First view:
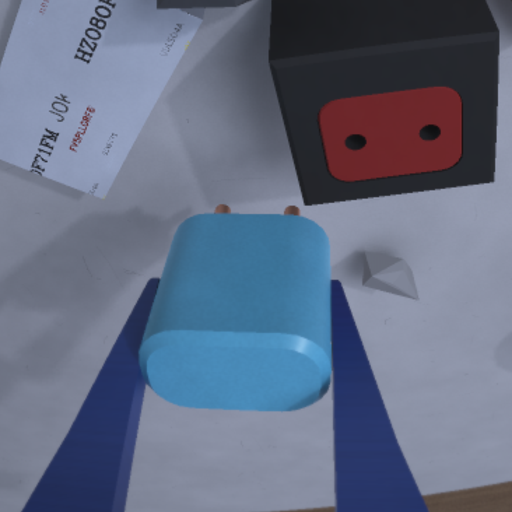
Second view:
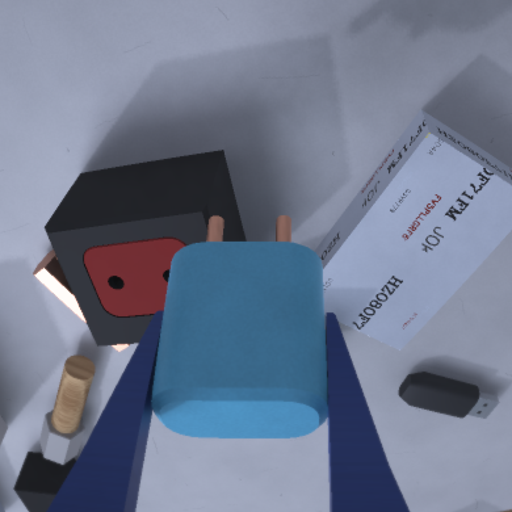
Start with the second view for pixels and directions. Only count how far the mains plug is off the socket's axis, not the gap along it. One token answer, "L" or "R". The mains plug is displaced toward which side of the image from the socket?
R

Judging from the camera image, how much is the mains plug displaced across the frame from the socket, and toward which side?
25.4 mm toward the right

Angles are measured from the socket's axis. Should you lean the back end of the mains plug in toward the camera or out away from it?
toward

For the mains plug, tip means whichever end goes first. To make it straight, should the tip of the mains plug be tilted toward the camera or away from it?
The tip should be tilted 12.9° away from the camera.

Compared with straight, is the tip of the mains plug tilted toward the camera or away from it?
The tip is tilted 12.9° toward the camera.

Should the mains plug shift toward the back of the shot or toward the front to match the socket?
Toward the back

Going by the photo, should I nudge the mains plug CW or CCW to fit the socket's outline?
Nudge it 9.6° CCW.

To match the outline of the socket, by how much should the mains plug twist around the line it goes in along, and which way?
Anticlockwise, 9.6°.

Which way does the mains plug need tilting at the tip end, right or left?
Right
